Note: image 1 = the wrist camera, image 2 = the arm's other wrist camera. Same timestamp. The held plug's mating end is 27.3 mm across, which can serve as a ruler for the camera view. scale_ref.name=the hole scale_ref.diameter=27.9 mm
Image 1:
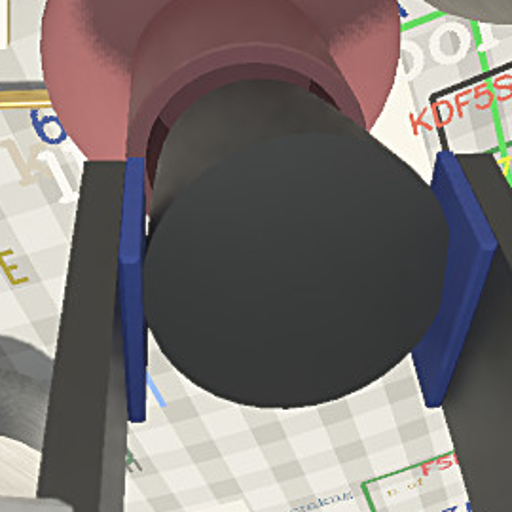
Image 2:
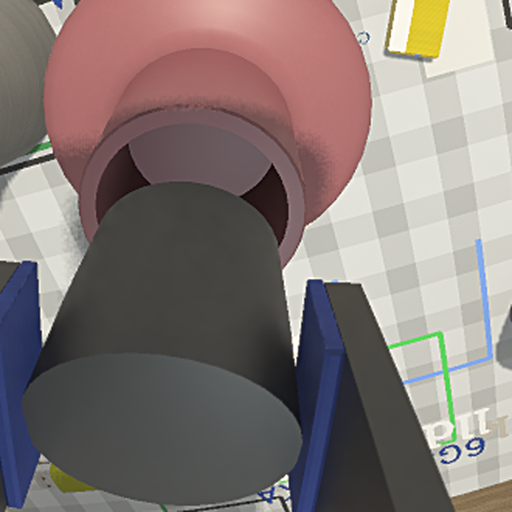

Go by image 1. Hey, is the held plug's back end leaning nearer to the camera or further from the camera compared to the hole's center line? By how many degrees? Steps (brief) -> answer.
Leading end at [256, 174]
20 mm back along its center line: [284, 241]
If it were straight, that would be at [279, 267]
The difference has a component of 22.0 px nearer to the camera
At about 7.81 px/mm, that's 22.0 / 7.81 = 2.8 mm
Its back end leans asin(2.8 / 20) = 8° that way, so its leading end points further from the camera
Answer: Nearer, 8 degrees
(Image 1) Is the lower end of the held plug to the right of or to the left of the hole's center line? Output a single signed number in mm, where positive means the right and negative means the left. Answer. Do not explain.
+0.5
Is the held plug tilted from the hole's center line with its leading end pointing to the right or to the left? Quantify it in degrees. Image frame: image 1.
Left, 3 degrees
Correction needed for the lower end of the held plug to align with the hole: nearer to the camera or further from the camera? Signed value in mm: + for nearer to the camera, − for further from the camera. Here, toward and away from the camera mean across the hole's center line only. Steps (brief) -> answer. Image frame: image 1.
Image 1: leading end at [256, 174], hole at [248, 158]
Image 2: leading end at [186, 257], hole at [191, 214]
Let g be the gap along the axis, d the offset away from image 1's camera, and s the offset to the right in image 1
s ≈ 0.5 mm
In image 1 it looks 2.2 mm out along the axis: 0.48 g + 0.88 d = 2.2
In image 2 it looks 5.8 mm out along the axis: 0.49 g - 0.82 d + 0.28 s = 5.8
Solving: g = 8.2 mm, d = -2.0 mm
Answer: -2.0
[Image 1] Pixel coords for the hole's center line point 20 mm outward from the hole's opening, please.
[268, 240]
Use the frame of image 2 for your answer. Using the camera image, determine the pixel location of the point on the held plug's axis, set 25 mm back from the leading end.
[163, 410]
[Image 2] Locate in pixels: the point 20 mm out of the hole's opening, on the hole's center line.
[179, 297]
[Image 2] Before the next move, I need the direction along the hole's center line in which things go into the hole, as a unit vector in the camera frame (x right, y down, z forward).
[0.03, -0.38, 0.92]
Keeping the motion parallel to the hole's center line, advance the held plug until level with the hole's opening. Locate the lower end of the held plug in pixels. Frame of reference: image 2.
[190, 226]
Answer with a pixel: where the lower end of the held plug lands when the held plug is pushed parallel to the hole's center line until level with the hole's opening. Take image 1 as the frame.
[249, 145]
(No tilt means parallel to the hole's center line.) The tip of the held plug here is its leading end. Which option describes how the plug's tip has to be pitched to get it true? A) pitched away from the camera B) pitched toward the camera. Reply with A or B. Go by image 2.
A
